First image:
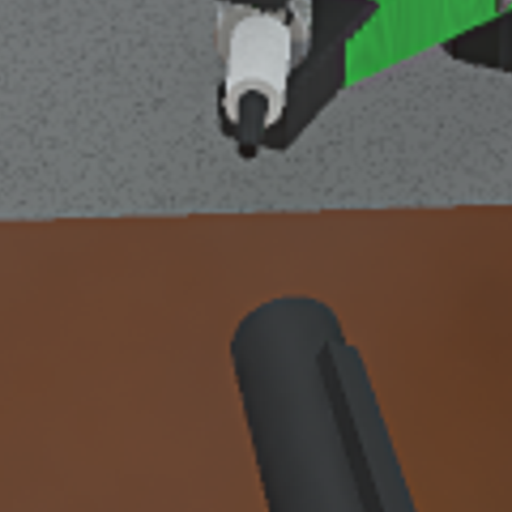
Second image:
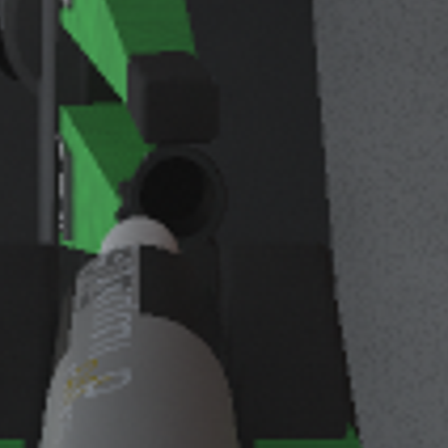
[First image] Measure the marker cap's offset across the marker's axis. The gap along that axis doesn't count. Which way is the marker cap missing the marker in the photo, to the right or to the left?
It's missing it to the right.

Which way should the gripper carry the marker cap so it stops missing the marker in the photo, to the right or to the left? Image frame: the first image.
It should carry it to the left.

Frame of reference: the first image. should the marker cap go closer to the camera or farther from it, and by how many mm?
closer to the camera, 4 mm

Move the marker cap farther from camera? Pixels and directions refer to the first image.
No

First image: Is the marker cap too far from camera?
Yes

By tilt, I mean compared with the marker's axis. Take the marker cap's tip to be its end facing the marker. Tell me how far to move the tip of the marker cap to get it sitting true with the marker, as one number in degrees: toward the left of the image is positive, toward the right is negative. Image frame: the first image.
-14°

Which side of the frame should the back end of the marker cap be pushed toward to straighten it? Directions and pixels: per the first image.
Left
